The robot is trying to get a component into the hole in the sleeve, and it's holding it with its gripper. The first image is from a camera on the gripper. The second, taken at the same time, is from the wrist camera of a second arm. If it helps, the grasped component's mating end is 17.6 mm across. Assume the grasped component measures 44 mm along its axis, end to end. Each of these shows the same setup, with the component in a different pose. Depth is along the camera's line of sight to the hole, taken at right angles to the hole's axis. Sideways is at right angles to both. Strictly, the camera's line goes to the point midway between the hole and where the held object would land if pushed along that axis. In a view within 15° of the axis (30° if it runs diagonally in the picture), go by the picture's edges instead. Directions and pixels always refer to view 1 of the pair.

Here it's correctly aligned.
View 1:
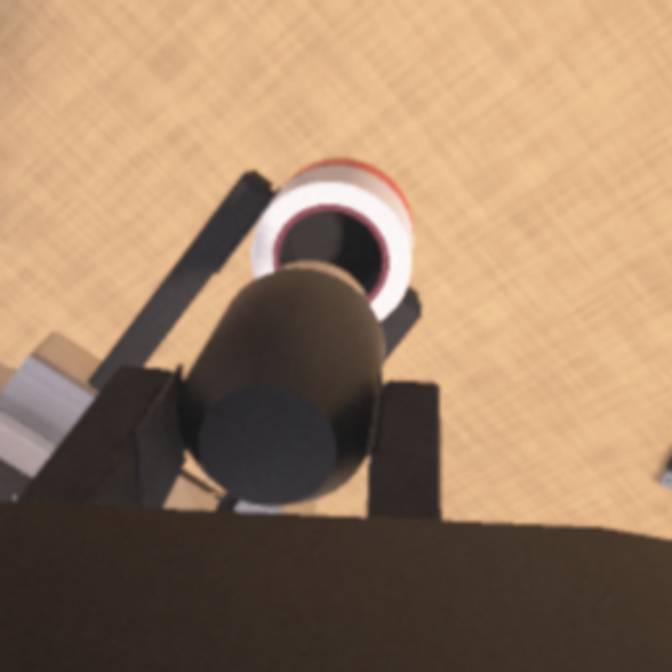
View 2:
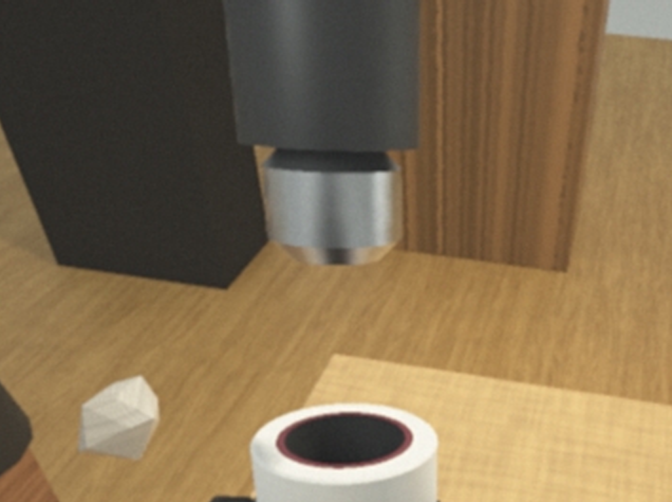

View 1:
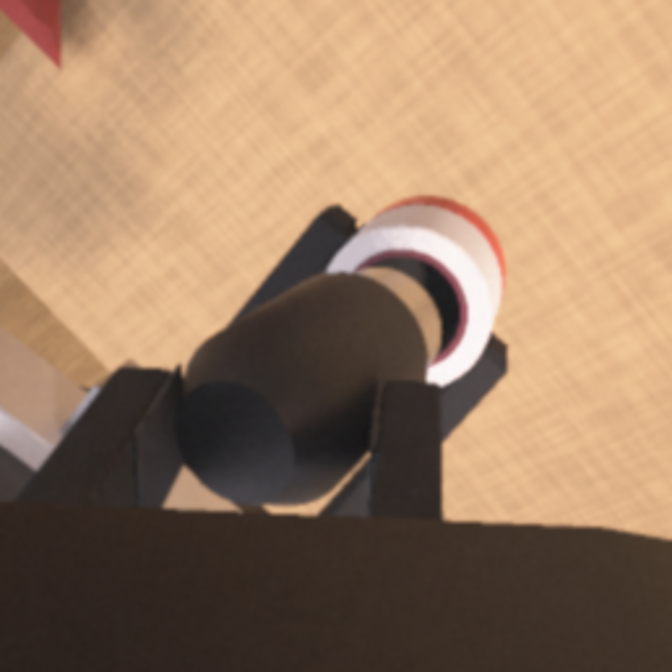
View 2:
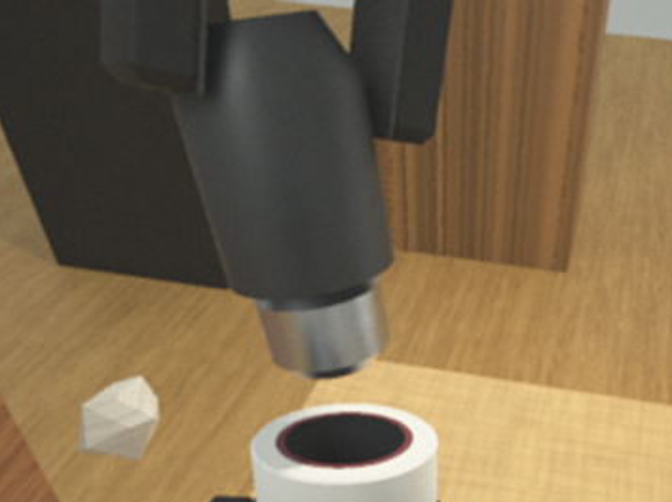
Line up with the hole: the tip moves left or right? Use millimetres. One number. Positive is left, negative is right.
+0.4

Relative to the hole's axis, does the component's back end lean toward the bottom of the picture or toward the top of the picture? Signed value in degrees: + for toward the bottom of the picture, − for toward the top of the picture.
-1

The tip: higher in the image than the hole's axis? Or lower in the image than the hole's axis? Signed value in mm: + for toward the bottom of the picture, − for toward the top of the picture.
-2.5

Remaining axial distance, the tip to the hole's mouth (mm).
11.6 mm

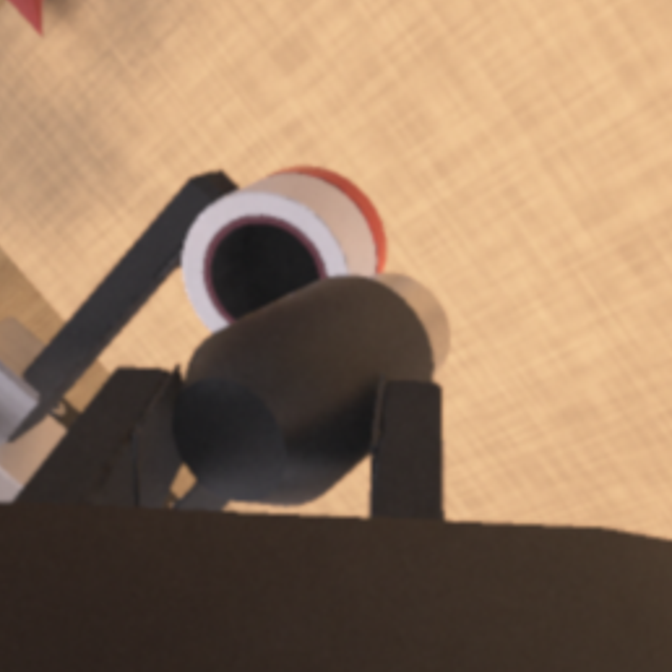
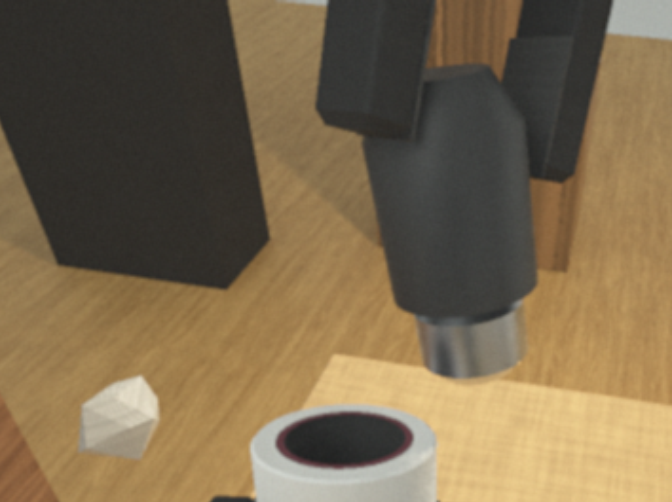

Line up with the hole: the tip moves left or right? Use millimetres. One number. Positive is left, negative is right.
+23.9

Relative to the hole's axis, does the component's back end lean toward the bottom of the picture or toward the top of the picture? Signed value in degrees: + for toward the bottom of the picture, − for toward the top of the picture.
-1

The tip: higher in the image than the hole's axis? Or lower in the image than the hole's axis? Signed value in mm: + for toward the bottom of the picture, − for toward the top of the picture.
+3.8

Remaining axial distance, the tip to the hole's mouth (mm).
7.2 mm
